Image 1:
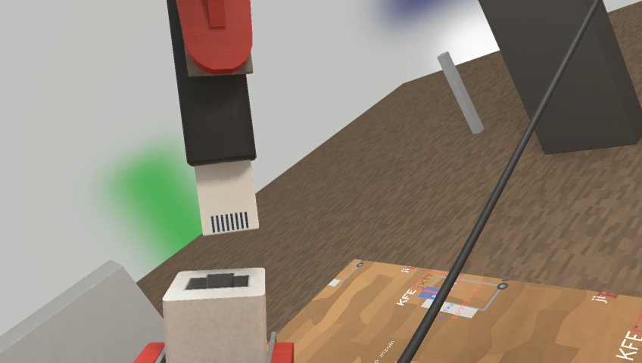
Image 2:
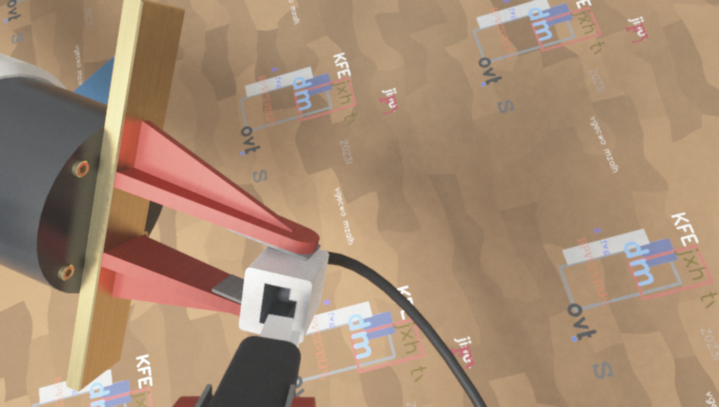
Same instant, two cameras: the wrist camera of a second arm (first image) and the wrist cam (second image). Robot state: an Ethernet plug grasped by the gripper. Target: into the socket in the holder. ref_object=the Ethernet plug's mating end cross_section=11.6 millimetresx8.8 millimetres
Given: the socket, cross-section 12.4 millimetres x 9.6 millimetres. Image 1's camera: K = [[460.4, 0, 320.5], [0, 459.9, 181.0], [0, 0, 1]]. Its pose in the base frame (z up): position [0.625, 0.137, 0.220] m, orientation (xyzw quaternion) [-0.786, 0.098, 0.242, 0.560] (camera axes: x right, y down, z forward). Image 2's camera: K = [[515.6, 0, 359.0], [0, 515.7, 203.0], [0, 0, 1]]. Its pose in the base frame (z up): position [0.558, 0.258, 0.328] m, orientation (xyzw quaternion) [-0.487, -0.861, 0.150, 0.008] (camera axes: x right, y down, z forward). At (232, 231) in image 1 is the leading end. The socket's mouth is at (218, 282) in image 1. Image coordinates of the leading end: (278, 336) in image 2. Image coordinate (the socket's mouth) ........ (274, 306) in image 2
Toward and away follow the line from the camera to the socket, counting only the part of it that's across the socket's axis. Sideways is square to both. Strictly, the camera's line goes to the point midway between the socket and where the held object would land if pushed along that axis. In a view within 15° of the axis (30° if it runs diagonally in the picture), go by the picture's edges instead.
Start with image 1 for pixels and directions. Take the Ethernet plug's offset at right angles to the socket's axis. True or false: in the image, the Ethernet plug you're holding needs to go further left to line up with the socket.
True
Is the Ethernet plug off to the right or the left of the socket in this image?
The right
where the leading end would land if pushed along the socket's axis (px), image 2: (288, 318)
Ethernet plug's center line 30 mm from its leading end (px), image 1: (214, 94)
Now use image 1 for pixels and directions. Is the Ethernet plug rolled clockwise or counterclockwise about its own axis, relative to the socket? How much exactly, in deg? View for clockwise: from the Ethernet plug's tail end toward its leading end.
counterclockwise, 1°
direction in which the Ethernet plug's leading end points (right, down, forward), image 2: [0.00, -0.19, 0.98]
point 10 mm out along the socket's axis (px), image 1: (216, 235)
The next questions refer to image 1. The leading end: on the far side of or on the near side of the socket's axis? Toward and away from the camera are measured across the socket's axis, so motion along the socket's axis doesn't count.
far side
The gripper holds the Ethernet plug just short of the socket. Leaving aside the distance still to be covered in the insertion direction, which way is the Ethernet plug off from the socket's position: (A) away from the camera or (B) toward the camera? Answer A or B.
A
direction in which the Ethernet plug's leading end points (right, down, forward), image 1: [0.12, 0.99, 0.00]
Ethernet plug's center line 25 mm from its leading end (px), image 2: (259, 389)
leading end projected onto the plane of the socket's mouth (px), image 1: (233, 275)
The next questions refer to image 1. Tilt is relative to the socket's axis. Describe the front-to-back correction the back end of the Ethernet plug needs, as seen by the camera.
Leaning toward the camera
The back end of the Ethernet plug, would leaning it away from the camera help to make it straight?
No
